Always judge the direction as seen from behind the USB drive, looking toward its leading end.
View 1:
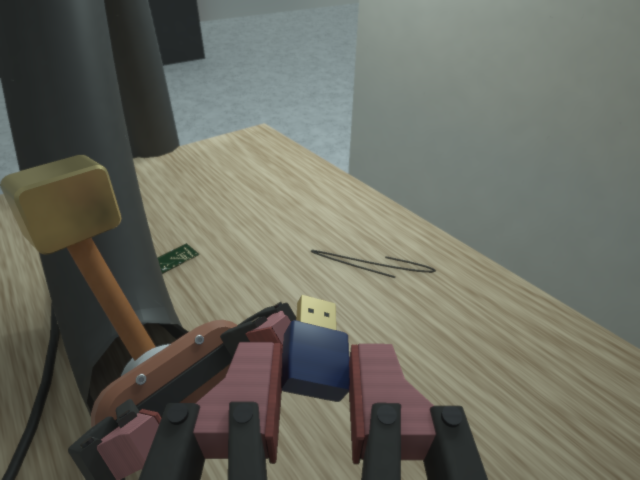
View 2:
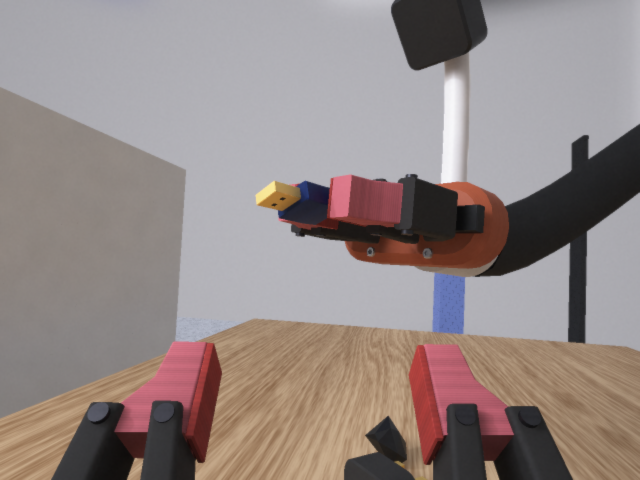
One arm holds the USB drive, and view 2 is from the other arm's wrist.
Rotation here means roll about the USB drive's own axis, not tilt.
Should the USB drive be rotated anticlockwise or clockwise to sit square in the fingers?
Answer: Anticlockwise
